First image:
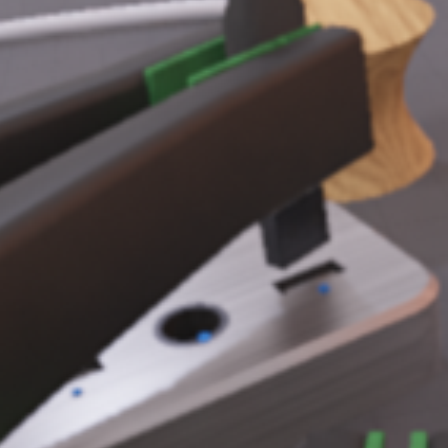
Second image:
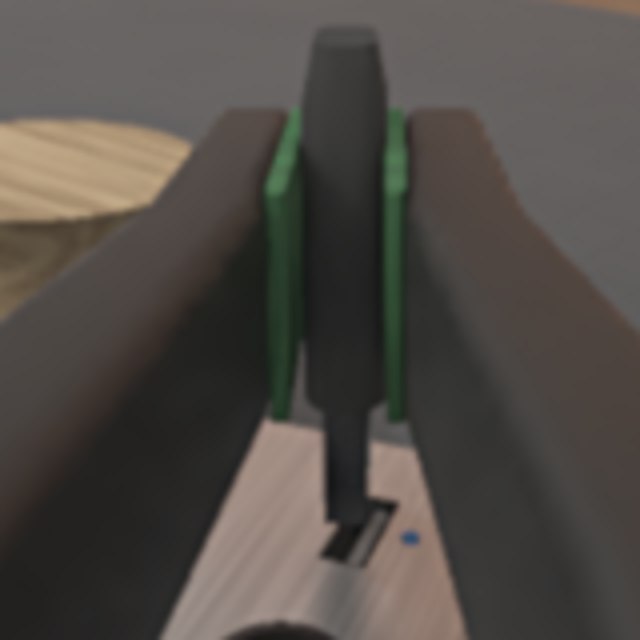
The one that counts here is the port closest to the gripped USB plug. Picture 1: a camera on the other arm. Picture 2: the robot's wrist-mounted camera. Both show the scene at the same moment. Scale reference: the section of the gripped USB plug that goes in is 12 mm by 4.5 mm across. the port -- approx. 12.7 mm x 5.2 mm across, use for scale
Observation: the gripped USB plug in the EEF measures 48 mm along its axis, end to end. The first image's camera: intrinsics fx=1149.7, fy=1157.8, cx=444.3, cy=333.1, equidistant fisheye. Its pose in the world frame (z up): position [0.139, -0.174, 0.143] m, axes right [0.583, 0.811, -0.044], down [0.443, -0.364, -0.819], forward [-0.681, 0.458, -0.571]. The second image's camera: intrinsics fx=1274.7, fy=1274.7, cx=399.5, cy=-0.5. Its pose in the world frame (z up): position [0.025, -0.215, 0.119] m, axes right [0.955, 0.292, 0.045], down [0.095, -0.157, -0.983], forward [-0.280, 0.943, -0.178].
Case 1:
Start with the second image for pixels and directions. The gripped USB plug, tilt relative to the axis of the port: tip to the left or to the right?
right
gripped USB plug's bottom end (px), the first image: (299, 253)
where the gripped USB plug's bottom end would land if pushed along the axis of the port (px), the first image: (301, 274)
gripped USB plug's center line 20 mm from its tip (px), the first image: (282, 144)
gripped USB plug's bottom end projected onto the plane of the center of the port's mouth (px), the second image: (346, 529)
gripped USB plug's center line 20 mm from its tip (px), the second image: (346, 308)
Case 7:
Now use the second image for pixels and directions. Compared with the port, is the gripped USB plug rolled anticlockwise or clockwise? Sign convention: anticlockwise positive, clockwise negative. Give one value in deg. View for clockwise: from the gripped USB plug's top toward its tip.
17
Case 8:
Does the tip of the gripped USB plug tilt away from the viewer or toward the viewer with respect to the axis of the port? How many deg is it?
1° toward
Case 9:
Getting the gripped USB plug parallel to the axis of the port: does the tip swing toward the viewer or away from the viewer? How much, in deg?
1° away
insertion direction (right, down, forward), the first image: [0.04, 0.82, 0.57]
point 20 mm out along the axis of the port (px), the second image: (368, 348)
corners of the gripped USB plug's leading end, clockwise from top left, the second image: (329, 462), (371, 462), (368, 525), (322, 525)
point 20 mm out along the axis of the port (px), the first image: (295, 171)
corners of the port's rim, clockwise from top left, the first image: (269, 283), (332, 258), (347, 270), (283, 296)
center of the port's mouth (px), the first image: (308, 276)
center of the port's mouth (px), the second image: (360, 528)
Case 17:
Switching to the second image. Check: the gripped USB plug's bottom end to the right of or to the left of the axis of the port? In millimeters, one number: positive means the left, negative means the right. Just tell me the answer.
1.5
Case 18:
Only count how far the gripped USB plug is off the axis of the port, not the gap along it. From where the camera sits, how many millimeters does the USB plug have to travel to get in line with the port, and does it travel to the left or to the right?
1.5 mm, to the right
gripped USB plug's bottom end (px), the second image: (348, 492)
